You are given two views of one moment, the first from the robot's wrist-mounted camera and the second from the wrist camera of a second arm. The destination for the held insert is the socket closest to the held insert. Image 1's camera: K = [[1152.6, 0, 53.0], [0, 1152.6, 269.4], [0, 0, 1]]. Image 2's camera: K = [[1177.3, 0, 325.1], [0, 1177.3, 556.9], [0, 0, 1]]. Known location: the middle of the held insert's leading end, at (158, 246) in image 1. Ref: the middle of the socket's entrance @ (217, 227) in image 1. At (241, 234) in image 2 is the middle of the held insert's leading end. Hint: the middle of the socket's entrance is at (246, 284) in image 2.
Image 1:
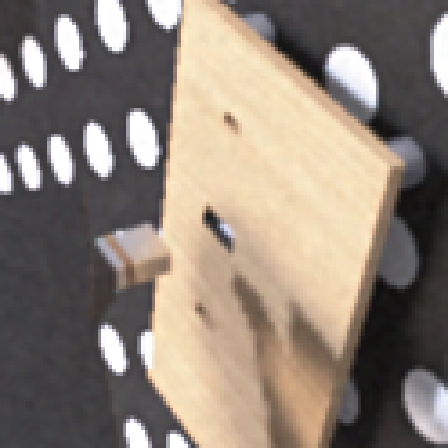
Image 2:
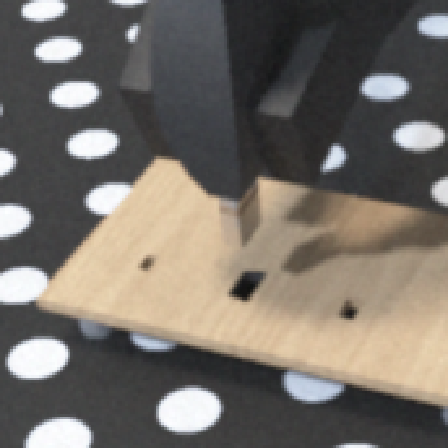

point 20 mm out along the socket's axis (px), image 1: (75, 273)
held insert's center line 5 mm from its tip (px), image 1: (123, 257)
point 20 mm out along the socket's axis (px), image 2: (234, 158)
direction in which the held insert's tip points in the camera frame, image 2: [0.03, 0.64, 0.77]
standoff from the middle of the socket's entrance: 8.5 mm
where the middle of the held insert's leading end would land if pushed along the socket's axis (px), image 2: (246, 284)
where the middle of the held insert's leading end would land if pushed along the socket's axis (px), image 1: (217, 227)

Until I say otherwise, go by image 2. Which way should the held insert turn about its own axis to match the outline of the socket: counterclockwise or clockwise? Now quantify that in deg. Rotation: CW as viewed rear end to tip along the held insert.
0°

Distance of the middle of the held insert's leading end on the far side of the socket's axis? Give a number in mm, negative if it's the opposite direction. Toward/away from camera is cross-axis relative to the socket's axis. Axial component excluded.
0.0

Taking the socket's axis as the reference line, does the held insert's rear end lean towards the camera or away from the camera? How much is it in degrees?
0°
